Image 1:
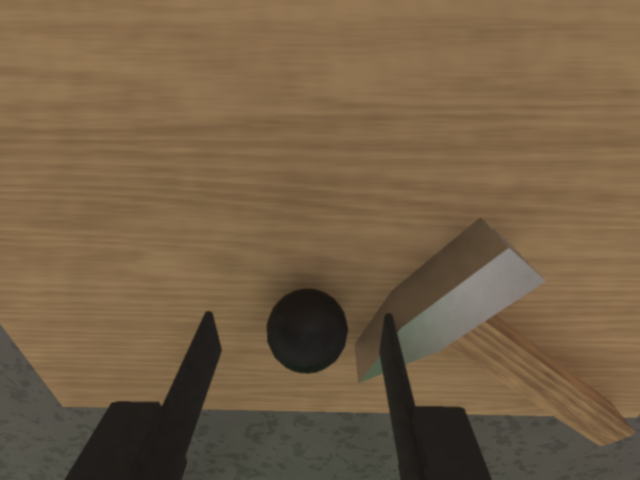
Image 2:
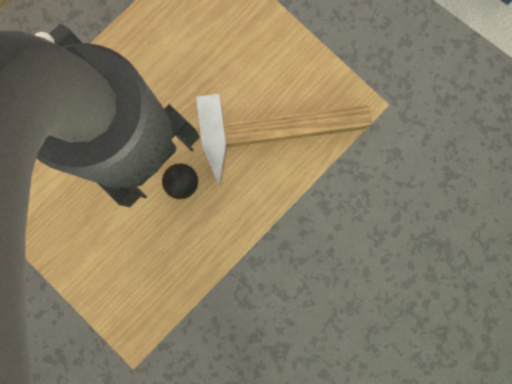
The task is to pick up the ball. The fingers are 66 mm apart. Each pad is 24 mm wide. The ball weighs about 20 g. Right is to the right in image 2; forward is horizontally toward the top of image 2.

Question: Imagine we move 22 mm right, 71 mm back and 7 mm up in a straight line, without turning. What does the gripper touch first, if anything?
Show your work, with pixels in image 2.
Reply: Path of the gripper's tip: (162, 166) to (180, 234)
Height above the table: 40 mm to 46 mm
Nothing is in the way.
Answer: Nothing
